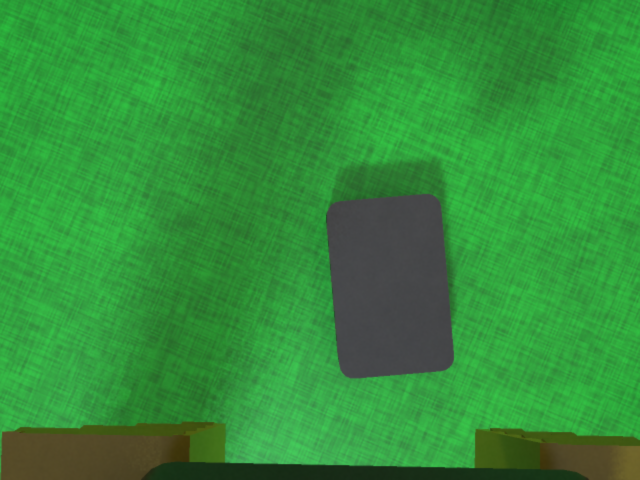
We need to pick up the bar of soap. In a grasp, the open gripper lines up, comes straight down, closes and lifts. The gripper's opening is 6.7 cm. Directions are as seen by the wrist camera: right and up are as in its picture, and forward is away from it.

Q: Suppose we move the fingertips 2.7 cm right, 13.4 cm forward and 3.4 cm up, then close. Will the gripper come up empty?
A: No

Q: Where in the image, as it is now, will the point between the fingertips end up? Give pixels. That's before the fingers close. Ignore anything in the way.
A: (387, 284)
